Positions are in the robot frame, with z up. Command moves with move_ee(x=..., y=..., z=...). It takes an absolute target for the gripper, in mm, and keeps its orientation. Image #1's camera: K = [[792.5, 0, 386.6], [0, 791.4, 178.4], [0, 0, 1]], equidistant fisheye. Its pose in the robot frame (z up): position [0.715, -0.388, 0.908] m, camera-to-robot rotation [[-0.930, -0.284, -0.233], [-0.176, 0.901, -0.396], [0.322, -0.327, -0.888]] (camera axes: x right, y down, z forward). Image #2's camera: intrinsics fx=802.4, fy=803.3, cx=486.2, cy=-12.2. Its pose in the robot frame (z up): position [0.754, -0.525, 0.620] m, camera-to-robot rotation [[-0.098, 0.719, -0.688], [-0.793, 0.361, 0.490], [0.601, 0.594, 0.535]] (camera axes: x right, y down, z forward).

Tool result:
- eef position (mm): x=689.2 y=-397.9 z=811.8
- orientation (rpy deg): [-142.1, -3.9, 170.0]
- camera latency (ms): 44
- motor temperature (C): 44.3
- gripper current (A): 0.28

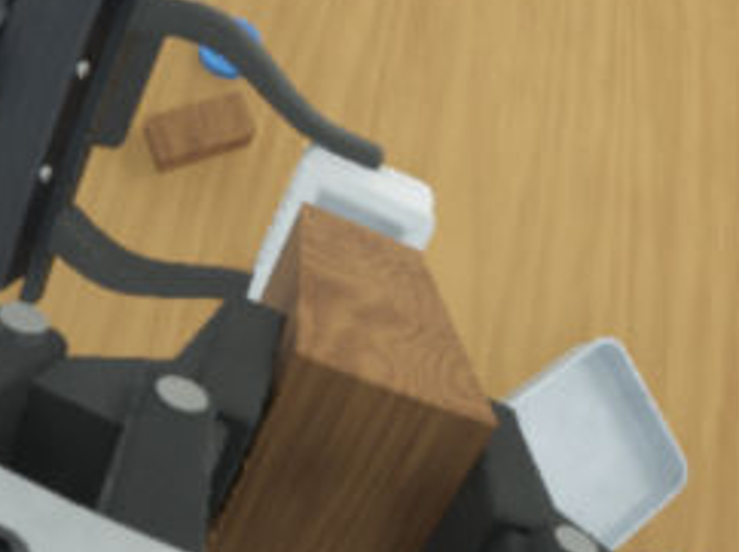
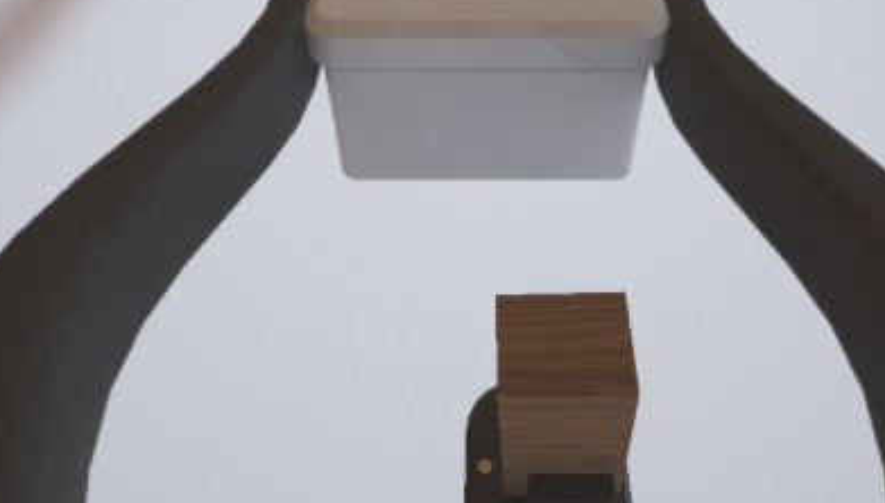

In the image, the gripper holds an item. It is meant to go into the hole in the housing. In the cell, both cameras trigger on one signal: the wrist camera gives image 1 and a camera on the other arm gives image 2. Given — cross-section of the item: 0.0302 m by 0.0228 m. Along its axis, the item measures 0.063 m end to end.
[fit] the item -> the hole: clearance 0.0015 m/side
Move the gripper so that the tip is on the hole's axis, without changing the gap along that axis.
move_ee(x=683.9, y=-383.1, z=801.9)
